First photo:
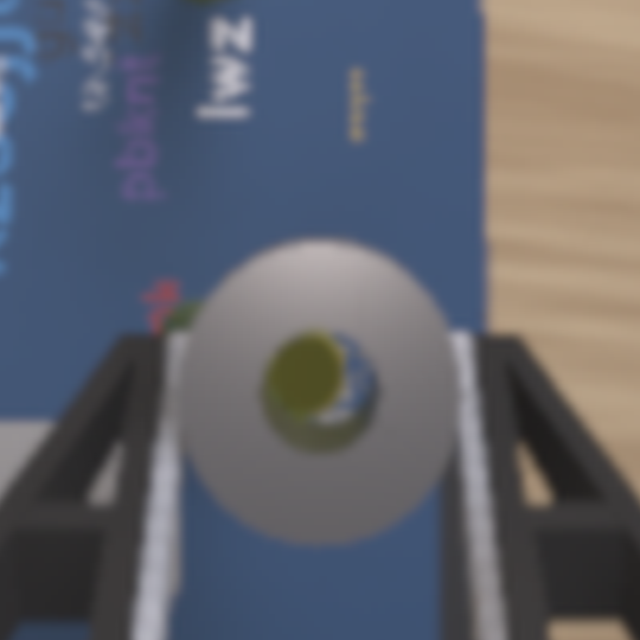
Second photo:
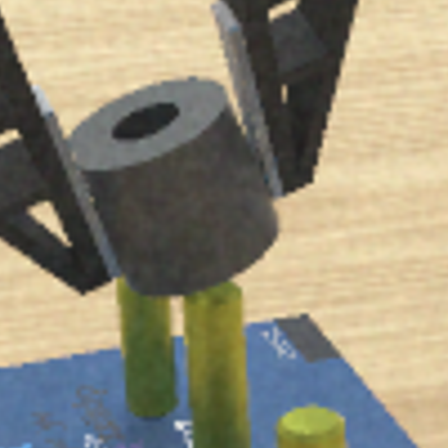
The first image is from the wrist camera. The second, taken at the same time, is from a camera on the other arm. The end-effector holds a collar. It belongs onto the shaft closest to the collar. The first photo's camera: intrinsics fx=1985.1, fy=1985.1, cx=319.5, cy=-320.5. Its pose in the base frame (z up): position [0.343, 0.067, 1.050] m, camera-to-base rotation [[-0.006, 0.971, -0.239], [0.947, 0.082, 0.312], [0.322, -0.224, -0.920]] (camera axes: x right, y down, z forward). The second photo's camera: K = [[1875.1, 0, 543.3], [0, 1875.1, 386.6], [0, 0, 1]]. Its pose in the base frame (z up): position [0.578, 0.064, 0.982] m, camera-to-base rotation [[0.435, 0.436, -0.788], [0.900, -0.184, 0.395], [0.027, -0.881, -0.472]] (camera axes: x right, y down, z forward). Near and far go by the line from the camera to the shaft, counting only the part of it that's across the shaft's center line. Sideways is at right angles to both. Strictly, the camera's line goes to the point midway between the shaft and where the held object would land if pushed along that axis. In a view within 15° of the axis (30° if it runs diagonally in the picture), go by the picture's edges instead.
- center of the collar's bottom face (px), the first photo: (319,367)
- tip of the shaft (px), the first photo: (306,373)
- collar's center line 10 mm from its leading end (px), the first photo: (319,379)
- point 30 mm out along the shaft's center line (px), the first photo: (436,413)
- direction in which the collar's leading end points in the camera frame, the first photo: [0.00, 0.24, 0.97]
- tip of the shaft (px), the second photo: (211,287)
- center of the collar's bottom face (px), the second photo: (203,250)
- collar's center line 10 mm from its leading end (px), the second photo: (174,185)
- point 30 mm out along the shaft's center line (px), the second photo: (197,67)
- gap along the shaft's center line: 5 mm
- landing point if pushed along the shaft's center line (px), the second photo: (205,285)
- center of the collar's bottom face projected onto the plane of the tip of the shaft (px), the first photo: (301,361)
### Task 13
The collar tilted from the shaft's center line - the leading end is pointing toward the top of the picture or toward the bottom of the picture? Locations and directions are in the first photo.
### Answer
up
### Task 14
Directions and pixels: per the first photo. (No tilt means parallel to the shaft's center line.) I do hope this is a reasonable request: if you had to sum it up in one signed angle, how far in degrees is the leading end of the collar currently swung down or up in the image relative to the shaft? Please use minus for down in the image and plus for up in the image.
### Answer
+5°
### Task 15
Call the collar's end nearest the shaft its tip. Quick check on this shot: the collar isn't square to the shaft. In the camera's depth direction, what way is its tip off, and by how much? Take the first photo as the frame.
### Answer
Away from the camera, 18°
